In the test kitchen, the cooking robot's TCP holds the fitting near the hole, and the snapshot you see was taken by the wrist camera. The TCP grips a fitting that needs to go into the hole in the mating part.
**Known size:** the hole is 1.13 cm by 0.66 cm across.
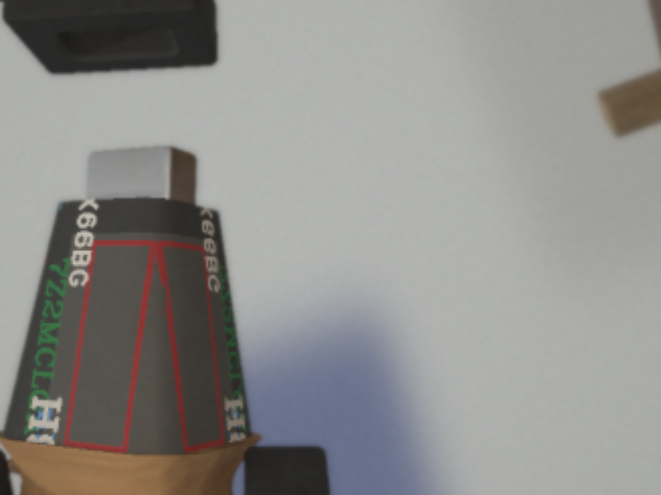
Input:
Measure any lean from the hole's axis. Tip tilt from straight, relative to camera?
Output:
6.1° toward the camera.
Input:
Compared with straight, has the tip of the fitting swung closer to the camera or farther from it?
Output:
closer
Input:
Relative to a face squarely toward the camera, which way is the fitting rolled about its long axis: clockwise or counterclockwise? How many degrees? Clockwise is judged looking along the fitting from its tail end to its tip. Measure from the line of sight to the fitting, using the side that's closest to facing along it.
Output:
35.1 degrees counterclockwise
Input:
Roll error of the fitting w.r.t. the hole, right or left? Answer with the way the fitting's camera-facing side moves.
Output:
Left
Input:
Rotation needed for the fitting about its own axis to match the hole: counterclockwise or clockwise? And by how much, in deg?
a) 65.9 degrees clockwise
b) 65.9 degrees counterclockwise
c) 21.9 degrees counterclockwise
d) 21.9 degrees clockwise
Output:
d
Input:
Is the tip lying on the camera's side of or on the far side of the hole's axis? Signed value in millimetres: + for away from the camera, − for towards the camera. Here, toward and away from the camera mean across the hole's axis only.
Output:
+1
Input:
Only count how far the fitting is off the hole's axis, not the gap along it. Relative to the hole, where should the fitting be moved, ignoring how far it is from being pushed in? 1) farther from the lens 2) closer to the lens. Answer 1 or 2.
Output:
2
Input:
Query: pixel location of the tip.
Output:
[142, 153]
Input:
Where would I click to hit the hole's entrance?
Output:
[116, 45]
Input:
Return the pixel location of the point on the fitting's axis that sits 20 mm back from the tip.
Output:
[134, 351]
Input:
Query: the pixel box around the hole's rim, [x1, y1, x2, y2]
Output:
[52, 28, 177, 61]
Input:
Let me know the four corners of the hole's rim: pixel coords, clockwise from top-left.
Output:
[52, 34], [164, 28], [177, 55], [72, 61]
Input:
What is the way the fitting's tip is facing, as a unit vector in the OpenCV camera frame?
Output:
[0.03, -1.00, 0.09]
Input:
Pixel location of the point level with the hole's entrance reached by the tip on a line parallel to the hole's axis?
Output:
[143, 50]
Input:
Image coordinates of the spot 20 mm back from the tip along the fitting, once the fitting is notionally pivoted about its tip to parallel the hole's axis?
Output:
[141, 351]
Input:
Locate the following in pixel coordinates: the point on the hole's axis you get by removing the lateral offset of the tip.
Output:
[115, 149]
